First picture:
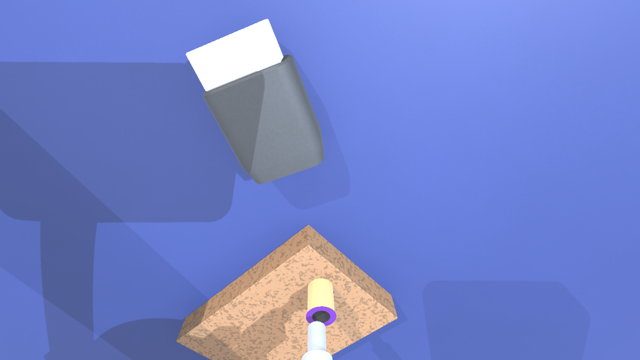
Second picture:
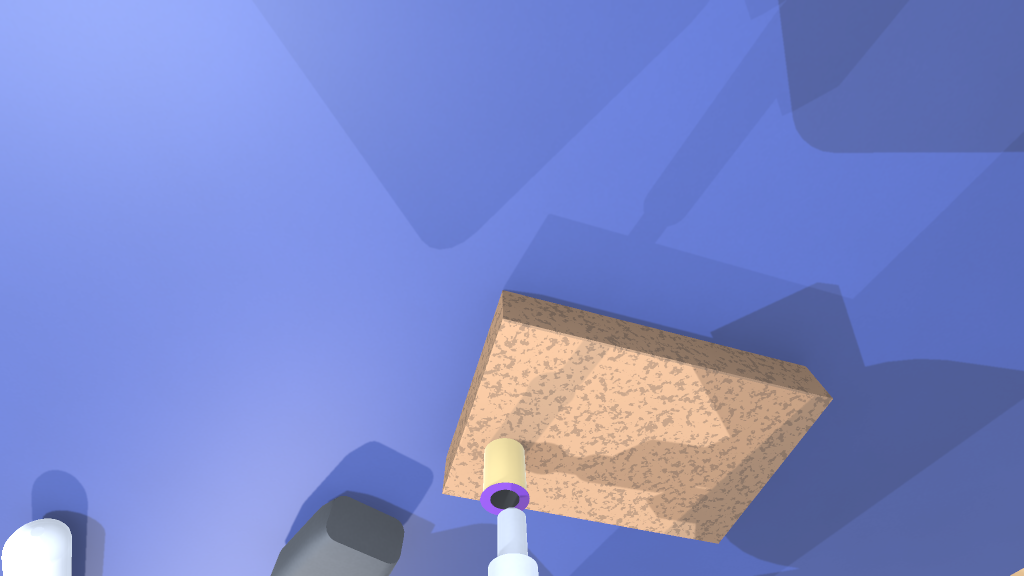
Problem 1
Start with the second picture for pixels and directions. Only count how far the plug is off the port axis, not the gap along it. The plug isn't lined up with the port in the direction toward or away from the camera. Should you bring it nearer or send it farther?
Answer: Nearer
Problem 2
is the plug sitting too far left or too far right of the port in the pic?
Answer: too far right
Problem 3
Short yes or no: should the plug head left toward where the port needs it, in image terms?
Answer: Yes
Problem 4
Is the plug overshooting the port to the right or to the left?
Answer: right
